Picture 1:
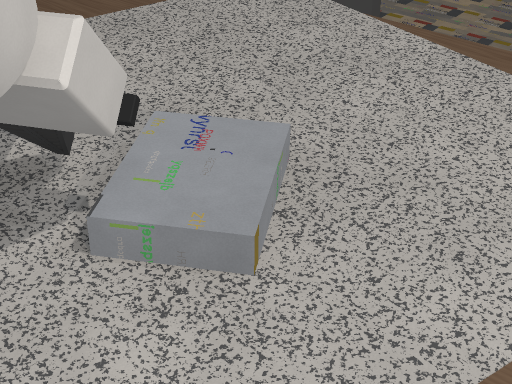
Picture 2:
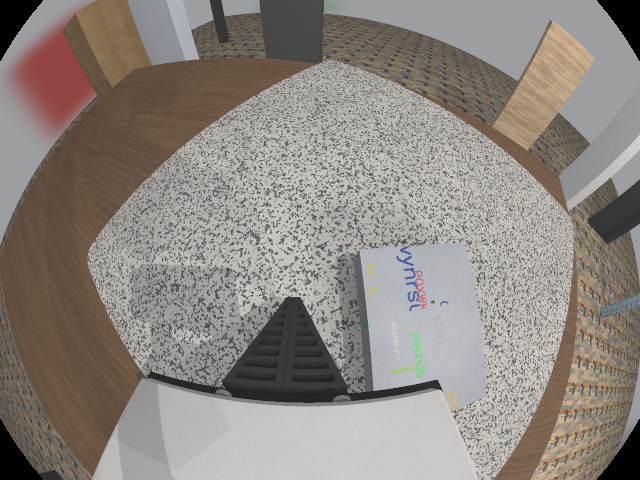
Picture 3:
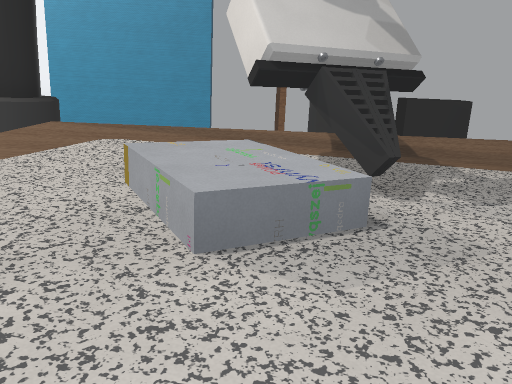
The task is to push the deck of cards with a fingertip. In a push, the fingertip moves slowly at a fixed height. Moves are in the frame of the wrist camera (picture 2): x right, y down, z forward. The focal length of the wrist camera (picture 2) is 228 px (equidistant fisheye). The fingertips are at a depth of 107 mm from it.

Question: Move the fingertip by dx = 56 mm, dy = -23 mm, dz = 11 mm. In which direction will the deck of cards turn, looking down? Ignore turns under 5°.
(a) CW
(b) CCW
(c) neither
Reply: a
